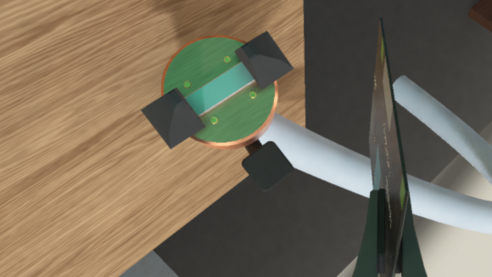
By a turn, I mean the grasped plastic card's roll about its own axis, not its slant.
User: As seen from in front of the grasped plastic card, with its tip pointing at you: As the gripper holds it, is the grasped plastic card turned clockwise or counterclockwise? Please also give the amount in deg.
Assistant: counterclockwise, 5.5 degrees
